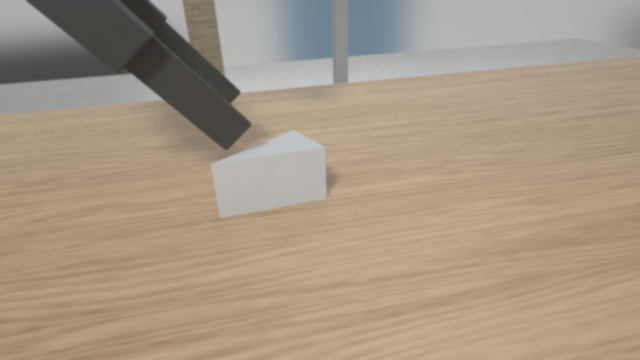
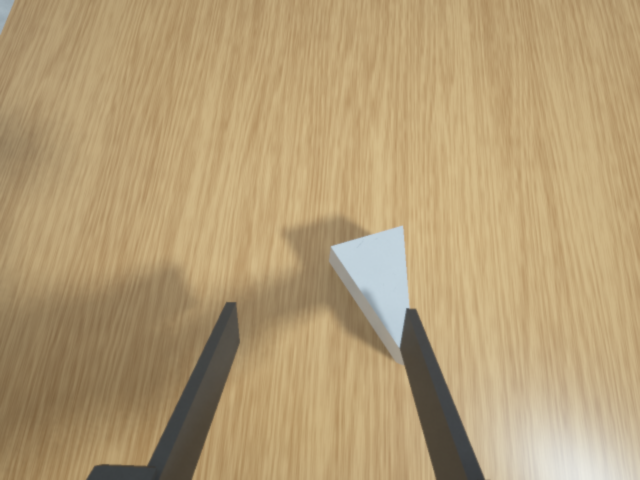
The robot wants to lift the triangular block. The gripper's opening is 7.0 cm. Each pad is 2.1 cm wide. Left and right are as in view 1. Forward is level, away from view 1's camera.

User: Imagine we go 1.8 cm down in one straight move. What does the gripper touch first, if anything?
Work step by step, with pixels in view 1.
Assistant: Path of the gripper's tip: (234, 117) to (238, 144)
Height above the table: 4.8 cm to 2.9 cm
After 0.6 cm, a finger hits the triangular block at (229, 157).
Answer: The triangular block
